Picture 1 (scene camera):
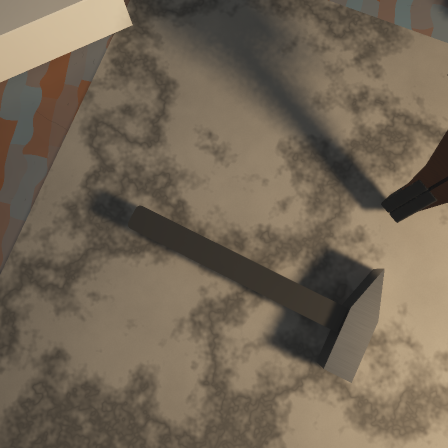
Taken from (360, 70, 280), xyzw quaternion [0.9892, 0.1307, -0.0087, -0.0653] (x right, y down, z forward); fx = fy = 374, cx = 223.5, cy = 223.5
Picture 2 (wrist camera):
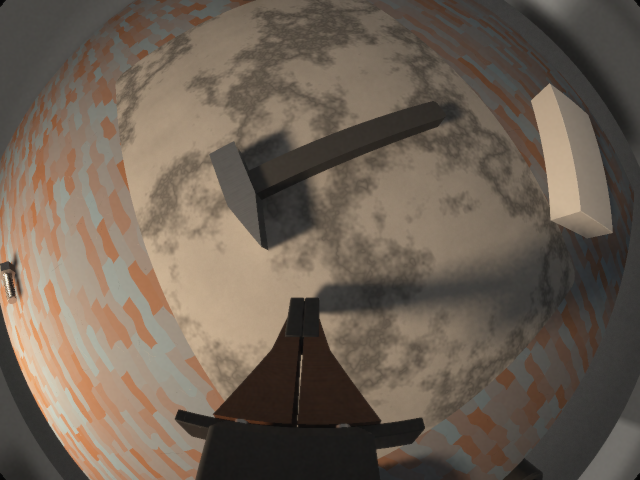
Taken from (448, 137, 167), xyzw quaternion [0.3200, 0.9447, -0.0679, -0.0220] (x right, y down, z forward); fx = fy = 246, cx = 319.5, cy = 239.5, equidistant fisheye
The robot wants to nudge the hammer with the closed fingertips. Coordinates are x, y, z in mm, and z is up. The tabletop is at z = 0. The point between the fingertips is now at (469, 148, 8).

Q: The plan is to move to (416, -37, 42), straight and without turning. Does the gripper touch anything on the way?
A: Yes

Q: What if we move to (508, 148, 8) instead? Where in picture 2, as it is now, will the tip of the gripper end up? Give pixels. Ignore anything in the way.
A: (258, 340)
